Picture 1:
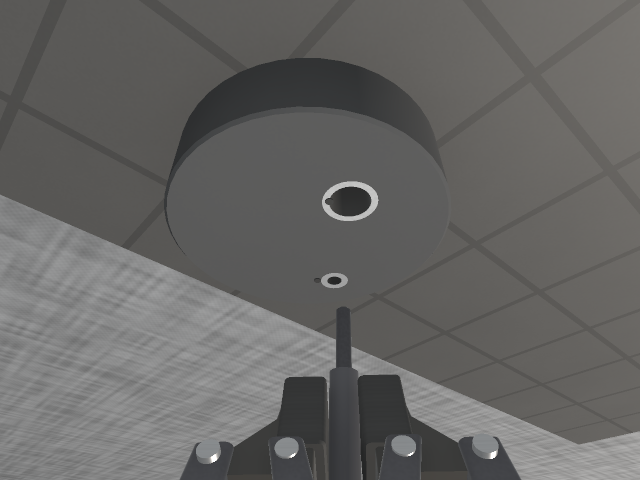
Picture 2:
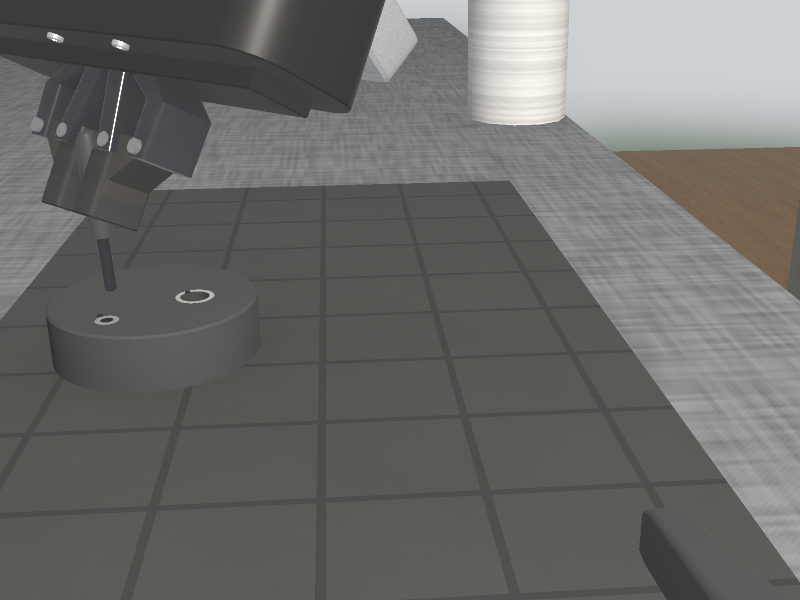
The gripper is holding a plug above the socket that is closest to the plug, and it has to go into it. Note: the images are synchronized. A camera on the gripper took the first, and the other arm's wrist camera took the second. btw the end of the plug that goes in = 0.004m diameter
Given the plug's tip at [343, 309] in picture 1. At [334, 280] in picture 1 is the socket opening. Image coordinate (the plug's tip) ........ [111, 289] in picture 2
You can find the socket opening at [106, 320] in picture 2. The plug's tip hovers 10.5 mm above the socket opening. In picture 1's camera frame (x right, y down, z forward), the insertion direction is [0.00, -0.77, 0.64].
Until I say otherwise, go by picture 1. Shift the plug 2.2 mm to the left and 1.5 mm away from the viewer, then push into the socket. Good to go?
Yes. It's already straight, so go ahead.
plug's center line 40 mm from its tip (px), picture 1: [344, 470]
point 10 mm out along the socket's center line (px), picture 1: [335, 310]
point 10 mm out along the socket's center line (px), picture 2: [103, 291]
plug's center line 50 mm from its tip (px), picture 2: [85, 134]
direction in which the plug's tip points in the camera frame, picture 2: [0.05, 0.93, 0.35]
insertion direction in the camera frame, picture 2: [0.01, 0.93, 0.36]
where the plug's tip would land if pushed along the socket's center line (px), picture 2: [114, 320]
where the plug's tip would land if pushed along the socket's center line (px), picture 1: [341, 277]
